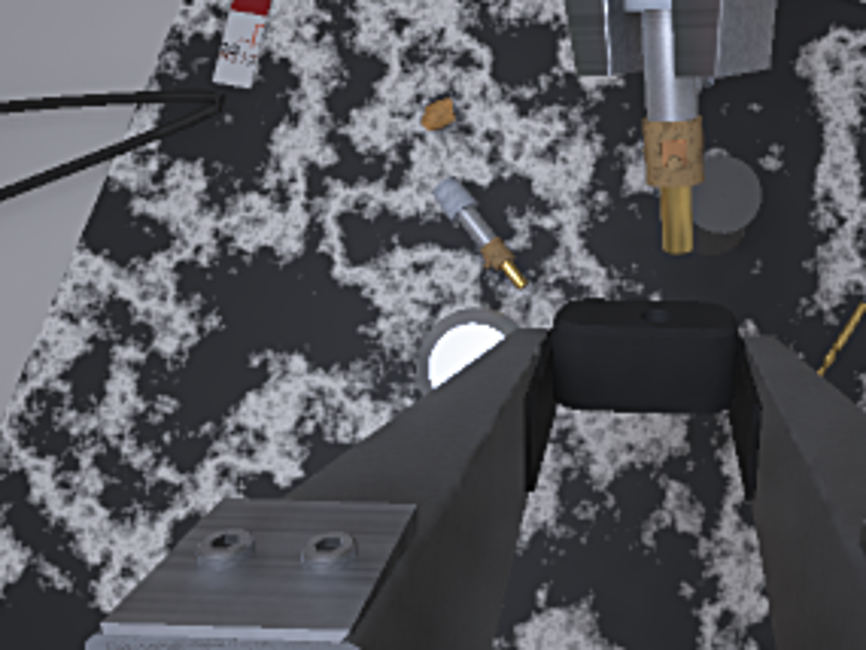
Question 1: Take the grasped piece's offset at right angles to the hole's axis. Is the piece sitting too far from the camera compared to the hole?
Yes
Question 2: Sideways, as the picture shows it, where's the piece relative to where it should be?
Too far right
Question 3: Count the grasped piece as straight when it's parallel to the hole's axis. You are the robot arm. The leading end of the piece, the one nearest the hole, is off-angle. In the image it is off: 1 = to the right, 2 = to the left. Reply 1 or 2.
1
